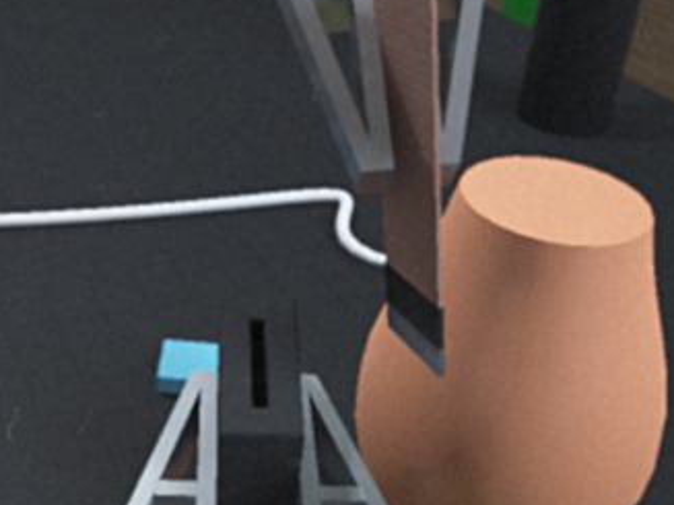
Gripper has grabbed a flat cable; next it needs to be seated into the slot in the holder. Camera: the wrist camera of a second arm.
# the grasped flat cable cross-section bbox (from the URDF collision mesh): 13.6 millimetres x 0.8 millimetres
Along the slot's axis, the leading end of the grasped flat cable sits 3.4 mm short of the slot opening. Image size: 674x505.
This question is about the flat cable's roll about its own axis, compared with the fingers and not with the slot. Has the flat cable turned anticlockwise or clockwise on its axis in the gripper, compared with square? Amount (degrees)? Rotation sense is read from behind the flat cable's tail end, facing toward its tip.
20° anticlockwise

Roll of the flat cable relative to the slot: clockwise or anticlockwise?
anticlockwise

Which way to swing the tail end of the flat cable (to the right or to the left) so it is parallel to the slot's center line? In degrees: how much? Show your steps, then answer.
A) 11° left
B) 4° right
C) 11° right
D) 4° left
Tip at (414, 349)
30 mm back along its center line: (407, 135)
If it were straight, that would be at (455, 169)
The difference has a component of 49.5 px to the left
At about 9.03 px/mm, that's 49.5 / 9.03 = 5.5 mm
Its tail end leans asin(5.5 / 30) = 11° that way, so its tip points to the right
Answer: C

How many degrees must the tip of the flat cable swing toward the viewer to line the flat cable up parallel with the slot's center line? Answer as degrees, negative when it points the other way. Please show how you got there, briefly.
If it were straight, the flat cable would be seen about 43° from end-on
It's seen about 56° from end-on
Its tail end leans 56 - 43 = 13° away from the viewer, so its tip points toward the viewer
Answer: -13

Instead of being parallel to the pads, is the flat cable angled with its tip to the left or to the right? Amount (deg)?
0°

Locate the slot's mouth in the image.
(259, 361)

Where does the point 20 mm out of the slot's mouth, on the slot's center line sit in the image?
(266, 252)

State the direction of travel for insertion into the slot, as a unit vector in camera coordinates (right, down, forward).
[0.01, 0.76, 0.65]

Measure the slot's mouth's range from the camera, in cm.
13.3 cm

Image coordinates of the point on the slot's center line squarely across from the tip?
(260, 344)

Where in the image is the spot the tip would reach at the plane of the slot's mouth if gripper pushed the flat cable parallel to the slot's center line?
(411, 366)
